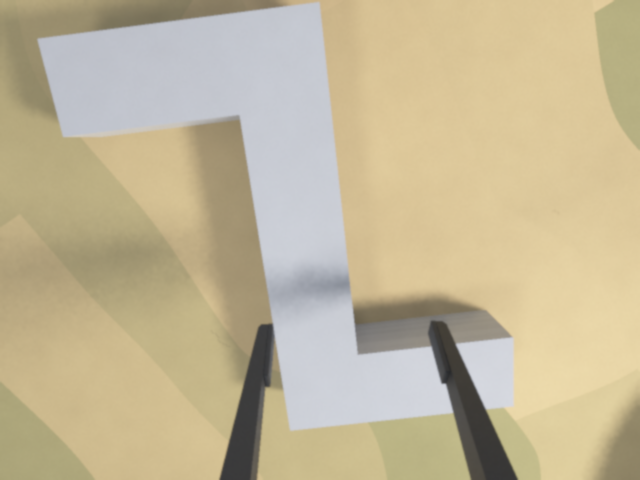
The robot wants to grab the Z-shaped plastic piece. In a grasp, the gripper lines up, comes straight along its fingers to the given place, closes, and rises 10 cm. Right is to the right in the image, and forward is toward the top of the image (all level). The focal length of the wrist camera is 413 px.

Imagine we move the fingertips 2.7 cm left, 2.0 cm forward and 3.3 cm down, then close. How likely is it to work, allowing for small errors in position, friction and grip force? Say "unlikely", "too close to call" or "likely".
unlikely

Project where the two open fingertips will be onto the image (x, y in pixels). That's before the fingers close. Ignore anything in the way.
(209, 240) and (337, 238)

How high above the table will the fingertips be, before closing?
1.3 cm

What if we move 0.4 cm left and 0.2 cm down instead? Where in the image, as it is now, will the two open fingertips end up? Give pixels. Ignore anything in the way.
(262, 325) and (414, 323)

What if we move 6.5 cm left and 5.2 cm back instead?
(88, 470) and (229, 468)
